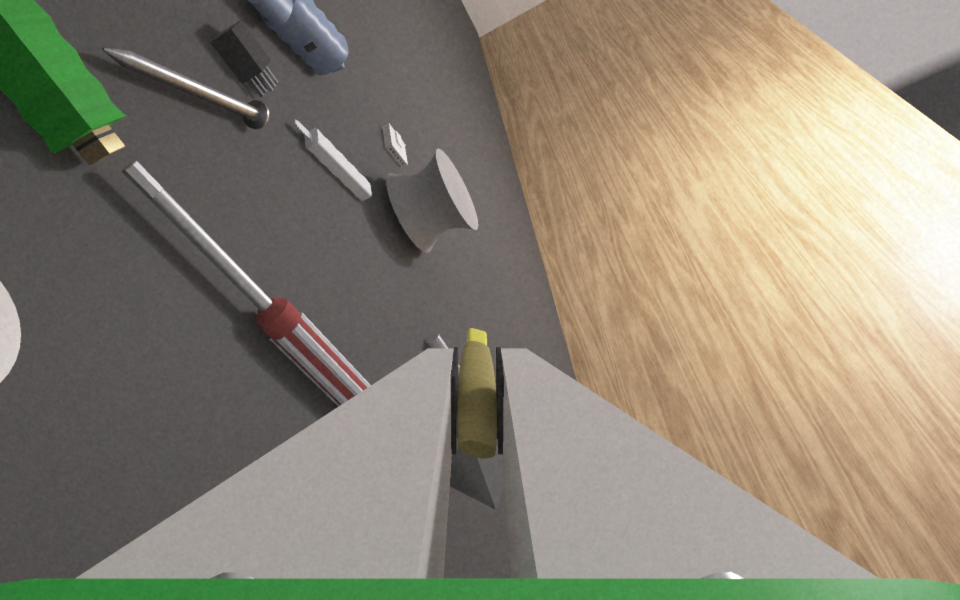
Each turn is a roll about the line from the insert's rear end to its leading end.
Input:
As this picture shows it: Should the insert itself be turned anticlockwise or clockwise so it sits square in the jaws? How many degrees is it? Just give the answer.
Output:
16° anticlockwise

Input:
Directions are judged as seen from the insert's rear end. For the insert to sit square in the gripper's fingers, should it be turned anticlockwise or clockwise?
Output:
Anticlockwise

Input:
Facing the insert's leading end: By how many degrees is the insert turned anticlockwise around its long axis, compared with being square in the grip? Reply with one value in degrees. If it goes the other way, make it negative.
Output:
16
